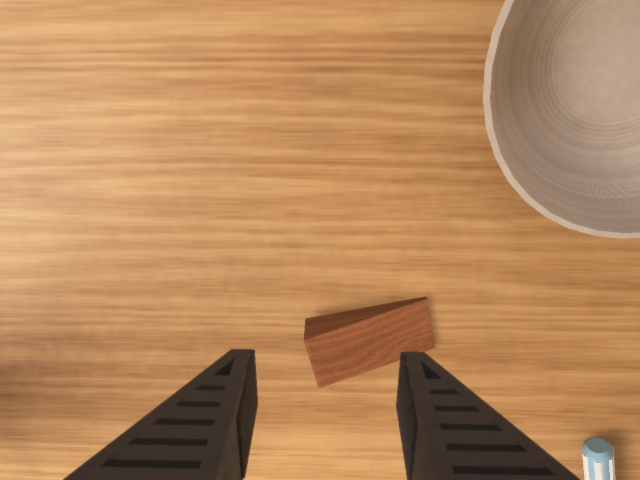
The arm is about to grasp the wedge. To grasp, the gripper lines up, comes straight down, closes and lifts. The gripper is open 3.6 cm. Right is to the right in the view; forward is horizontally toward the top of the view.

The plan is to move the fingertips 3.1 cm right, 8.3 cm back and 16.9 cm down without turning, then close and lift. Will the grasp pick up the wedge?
No.

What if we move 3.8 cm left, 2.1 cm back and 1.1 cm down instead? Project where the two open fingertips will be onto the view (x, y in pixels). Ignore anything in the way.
(137, 406) and (259, 408)

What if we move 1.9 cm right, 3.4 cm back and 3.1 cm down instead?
(329, 395) and (437, 397)
